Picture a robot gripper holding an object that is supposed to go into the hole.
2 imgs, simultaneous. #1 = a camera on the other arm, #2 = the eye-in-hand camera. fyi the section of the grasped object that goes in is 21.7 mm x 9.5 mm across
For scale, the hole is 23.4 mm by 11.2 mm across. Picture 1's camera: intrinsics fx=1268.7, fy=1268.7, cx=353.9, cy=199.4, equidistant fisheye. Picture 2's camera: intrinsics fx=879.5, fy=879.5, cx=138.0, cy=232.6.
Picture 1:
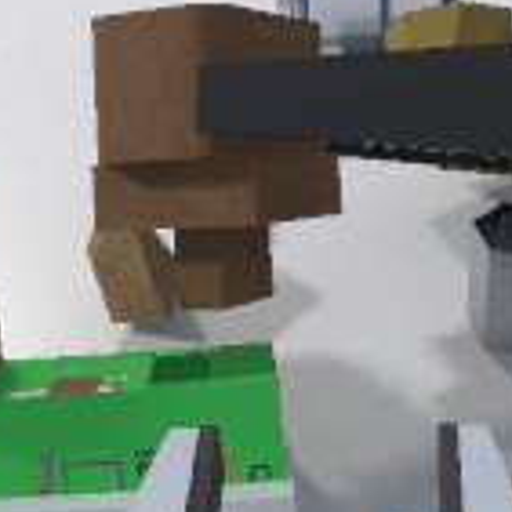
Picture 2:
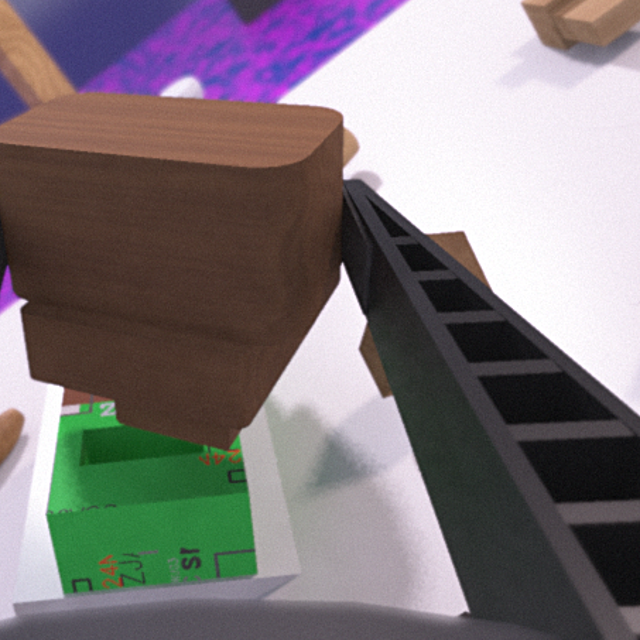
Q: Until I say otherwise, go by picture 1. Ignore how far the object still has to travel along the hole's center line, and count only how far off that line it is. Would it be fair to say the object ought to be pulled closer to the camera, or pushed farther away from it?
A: pulled
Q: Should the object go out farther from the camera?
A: No
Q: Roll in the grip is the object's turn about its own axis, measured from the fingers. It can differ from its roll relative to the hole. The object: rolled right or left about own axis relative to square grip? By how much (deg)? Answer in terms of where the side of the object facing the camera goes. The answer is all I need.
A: left, 27 deg
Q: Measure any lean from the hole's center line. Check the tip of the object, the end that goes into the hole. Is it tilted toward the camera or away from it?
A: Toward the camera
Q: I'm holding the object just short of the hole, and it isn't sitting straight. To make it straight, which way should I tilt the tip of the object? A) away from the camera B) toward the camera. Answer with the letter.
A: A
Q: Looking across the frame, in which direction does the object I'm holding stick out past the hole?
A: To the right.
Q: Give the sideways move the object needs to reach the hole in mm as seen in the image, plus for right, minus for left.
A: -9.9 mm
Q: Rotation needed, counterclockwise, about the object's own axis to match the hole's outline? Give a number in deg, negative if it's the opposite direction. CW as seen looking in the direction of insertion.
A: +28
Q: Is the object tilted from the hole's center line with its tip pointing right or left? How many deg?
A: left, 1 deg
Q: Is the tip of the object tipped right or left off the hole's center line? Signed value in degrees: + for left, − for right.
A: +1
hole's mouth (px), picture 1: (180, 367)
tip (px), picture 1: (227, 303)
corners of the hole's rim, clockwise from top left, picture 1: (154, 357), (211, 353), (209, 378), (147, 382)
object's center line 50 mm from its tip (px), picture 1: (212, 45)
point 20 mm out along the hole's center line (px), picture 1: (172, 261)
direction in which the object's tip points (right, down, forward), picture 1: [0.06, 1.00, 0.02]
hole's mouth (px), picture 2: (141, 440)
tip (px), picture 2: (183, 422)
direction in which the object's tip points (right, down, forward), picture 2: [0.08, 0.91, 0.41]
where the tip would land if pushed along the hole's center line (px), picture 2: (189, 468)
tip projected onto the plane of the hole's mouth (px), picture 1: (231, 354)
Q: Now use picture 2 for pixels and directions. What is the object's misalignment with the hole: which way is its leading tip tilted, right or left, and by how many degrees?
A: Left, 3 degrees
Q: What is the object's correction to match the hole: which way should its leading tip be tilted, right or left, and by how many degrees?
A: Right, 3 degrees
